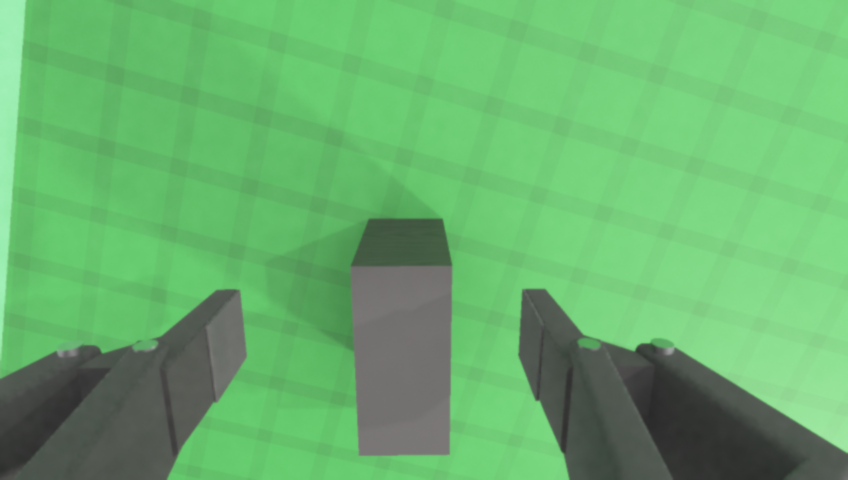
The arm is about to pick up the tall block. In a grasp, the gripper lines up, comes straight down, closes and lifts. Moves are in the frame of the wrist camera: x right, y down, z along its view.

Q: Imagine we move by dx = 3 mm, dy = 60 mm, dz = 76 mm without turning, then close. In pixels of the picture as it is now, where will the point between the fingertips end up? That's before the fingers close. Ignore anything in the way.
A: (403, 433)

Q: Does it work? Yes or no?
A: No
